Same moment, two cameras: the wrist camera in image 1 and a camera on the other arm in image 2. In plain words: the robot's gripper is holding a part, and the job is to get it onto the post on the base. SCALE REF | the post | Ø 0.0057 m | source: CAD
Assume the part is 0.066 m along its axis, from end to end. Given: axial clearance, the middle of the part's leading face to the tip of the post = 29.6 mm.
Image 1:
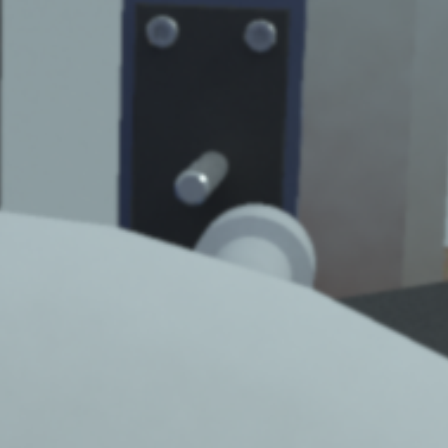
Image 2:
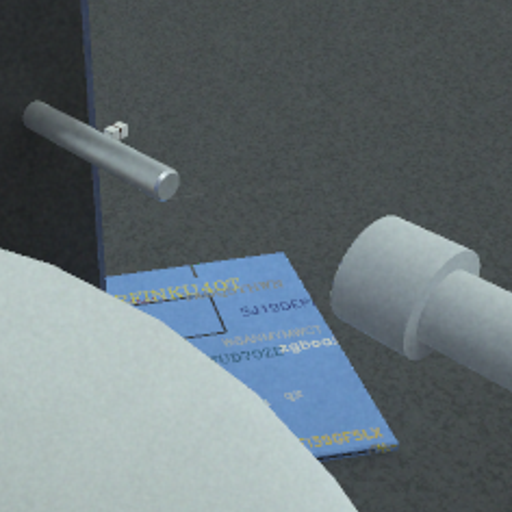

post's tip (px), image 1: [191, 188]
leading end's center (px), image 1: [256, 263]
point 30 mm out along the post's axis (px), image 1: [169, 211]
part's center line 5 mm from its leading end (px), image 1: [253, 269]
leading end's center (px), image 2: [367, 268]
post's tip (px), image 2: [168, 186]
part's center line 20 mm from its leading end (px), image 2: [494, 332]
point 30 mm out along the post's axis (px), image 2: [317, 266]
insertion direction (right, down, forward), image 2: [-0.59, -0.41, 0.70]
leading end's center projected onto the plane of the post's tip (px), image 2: [223, 194]
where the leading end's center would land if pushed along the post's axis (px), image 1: [267, 234]
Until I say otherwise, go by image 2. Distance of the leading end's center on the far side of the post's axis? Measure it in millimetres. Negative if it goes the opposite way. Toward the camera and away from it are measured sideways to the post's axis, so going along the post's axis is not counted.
14.6
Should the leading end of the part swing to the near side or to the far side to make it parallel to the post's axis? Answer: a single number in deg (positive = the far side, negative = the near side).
0.0
